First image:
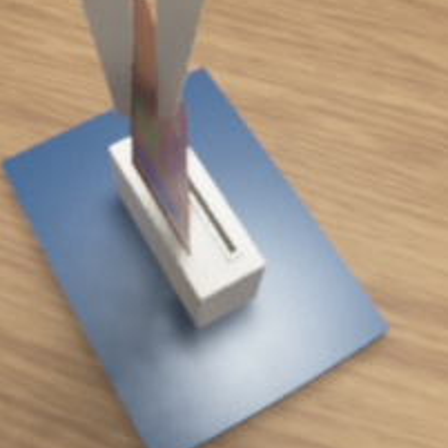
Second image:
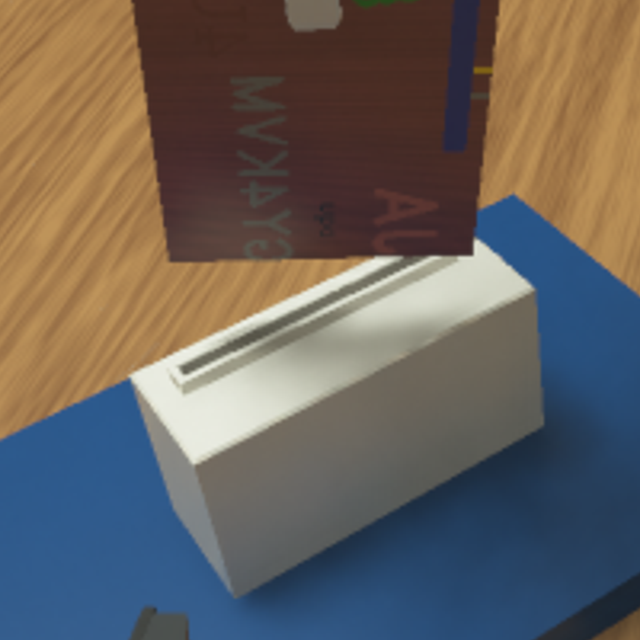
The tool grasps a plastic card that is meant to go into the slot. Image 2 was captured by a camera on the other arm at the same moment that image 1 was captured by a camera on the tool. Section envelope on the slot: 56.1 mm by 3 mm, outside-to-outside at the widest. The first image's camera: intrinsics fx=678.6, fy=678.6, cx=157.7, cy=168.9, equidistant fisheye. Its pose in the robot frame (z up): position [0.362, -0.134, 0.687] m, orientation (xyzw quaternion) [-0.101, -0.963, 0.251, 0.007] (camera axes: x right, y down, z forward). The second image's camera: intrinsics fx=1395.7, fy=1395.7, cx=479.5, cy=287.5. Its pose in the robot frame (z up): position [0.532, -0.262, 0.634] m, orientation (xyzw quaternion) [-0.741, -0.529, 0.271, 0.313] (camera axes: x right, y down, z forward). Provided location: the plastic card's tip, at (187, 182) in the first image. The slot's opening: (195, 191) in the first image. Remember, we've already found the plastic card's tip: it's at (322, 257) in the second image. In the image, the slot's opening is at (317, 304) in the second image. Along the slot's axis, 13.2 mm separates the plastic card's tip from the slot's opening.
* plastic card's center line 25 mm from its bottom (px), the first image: (176, 155)
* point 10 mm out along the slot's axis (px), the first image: (195, 178)
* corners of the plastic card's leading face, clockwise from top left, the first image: (184, 116), (187, 116), (191, 252), (188, 252)
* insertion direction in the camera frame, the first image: [0.04, 0.49, 0.87]
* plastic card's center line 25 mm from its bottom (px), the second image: (321, 157)
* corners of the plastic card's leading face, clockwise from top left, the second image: (177, 259), (464, 252), (465, 256), (177, 263)
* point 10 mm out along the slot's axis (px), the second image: (308, 263)
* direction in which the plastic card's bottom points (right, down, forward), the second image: [-0.07, 0.65, 0.76]
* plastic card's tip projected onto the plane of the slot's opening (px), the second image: (333, 312)
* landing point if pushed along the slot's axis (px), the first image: (187, 198)
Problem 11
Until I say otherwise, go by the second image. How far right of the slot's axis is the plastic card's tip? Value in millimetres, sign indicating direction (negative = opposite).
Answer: 3
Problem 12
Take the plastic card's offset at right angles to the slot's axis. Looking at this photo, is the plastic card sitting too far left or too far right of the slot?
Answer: It's sitting too far right.
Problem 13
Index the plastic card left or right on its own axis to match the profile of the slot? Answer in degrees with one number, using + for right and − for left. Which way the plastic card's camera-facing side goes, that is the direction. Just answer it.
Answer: 29
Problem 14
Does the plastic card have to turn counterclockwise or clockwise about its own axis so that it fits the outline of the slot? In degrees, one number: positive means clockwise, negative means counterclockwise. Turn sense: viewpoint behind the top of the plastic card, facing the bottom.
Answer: -29
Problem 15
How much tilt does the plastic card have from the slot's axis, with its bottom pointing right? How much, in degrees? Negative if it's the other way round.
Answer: -6
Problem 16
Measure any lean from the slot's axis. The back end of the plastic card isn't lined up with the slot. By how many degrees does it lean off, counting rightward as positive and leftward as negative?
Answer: +6°
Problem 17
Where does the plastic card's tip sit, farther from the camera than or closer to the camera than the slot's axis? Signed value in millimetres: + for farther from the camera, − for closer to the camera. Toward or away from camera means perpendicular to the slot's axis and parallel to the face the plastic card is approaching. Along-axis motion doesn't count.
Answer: -3
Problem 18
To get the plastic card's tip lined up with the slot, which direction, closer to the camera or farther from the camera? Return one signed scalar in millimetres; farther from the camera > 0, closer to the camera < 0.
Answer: 3
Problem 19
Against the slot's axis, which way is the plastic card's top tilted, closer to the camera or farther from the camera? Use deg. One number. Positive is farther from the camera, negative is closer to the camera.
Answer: -10
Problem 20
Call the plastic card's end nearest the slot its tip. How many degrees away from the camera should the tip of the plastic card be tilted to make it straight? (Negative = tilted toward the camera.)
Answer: -10°
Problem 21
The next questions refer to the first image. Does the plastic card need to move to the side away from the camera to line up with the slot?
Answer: Yes
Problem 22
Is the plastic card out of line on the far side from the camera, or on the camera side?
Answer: On the camera side, 3 mm.
